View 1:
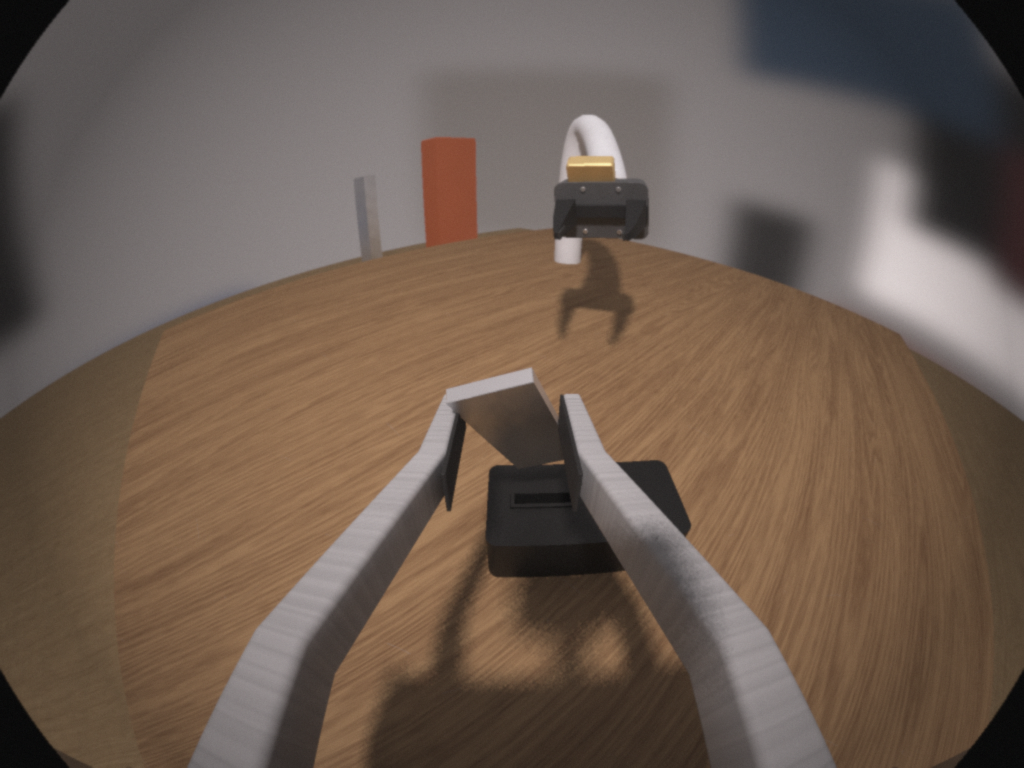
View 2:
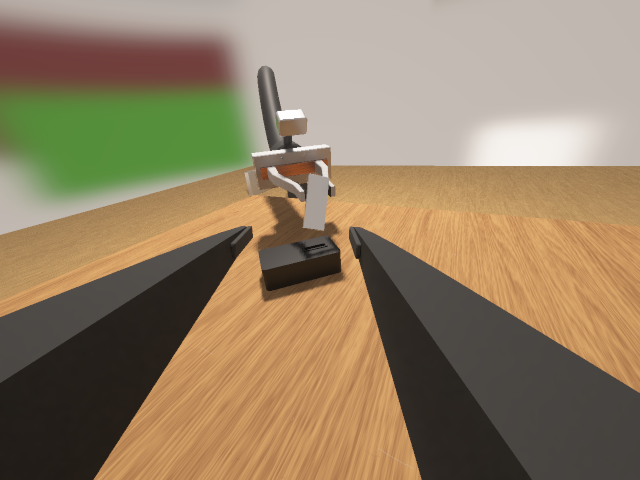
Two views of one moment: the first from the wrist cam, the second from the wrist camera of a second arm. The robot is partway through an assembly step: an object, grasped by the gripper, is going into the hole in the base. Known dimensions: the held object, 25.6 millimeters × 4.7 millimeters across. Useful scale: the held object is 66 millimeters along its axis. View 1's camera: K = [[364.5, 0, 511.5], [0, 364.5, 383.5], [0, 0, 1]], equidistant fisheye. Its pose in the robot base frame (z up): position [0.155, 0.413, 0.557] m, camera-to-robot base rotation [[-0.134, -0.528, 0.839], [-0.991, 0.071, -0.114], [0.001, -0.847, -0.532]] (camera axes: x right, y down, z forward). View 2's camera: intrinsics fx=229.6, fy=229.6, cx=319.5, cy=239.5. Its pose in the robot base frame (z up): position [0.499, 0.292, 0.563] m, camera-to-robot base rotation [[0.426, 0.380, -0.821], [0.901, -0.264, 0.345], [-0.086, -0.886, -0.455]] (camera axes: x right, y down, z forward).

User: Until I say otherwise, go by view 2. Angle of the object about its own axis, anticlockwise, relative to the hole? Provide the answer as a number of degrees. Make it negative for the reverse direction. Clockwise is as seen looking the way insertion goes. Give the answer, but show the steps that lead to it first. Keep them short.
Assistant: Across its leading end, its midline runs from [303, 228] to [323, 230]
Matched to the hole, that would run from [303, 228] to [323, 230]
So it's rolled about 0°
Answer: 0
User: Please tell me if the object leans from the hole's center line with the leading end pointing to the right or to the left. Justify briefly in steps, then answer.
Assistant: Leading end at [313, 229]
50 mm back along its center line: [317, 188]
If it were straight, that would be at [308, 188]
The difference has a component of 9.1 px to the right
At about 0.86 px/mm, that's 9.1 / 0.86 = 10.6 mm
Its back end leans asin(10.6 / 50) = 12° that way, so its leading end points to the left
Answer: Left
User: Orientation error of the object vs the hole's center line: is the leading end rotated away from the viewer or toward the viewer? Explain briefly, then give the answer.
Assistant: If it were straight, the object would be seen about 66° from end-on
It's seen about 97° from end-on
Its back end leans 97 - 66 = 31° away from the viewer, so its leading end points toward the viewer
Answer: Toward
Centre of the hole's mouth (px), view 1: [543, 498]
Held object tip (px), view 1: [546, 458]
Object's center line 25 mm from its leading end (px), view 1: [529, 438]
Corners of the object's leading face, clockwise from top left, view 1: [517, 458], [574, 447], [576, 457], [518, 468]
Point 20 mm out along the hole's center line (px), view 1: [546, 468]
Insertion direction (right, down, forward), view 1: [0.00, 0.85, 0.53]
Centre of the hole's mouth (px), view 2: [314, 246]
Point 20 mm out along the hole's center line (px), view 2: [313, 232]
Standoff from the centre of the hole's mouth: 24.4 mm
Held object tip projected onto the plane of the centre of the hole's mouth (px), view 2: [315, 247]
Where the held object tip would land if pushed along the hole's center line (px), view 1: [543, 495]
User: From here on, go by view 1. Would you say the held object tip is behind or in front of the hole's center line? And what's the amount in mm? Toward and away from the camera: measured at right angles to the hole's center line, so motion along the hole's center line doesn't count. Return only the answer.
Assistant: 1.8 mm behind
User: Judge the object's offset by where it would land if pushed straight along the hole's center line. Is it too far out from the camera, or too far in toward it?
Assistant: Too far out from the camera, 1.8 mm.
